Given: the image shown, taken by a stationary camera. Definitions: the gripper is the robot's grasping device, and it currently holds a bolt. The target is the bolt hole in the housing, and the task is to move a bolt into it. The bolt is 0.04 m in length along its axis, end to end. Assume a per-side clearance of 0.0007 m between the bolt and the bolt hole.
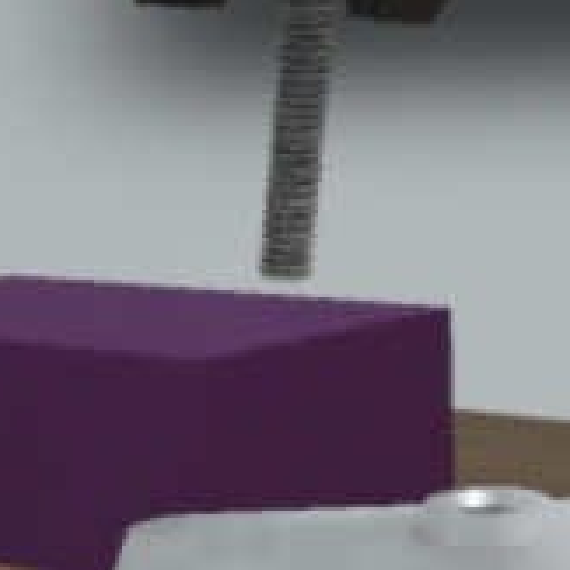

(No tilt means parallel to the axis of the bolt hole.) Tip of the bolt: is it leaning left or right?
Left.
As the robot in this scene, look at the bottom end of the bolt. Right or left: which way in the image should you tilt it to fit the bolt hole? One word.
right
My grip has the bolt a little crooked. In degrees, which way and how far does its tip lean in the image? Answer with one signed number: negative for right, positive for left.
6°
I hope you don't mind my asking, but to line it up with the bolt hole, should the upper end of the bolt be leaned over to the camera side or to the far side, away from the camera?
Far side
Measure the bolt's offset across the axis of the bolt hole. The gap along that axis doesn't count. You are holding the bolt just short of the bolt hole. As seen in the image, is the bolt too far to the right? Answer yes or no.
No
